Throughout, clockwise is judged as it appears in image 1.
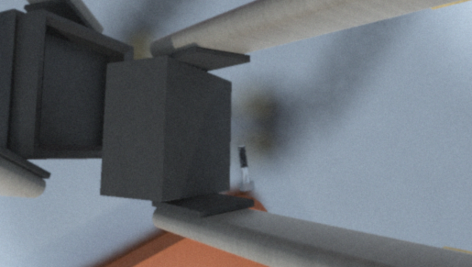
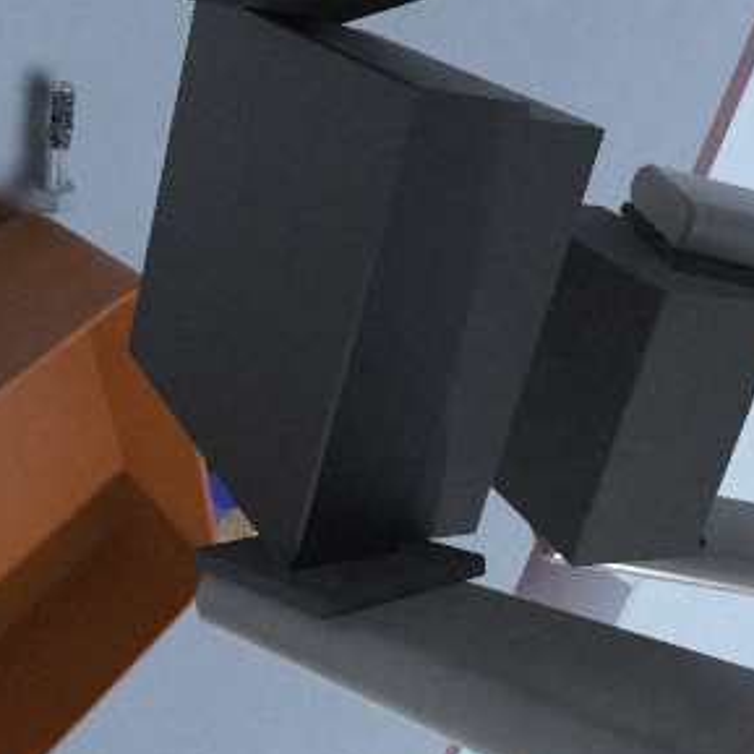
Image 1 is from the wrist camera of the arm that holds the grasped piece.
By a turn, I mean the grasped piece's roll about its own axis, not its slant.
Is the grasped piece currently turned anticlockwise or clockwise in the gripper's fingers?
clockwise
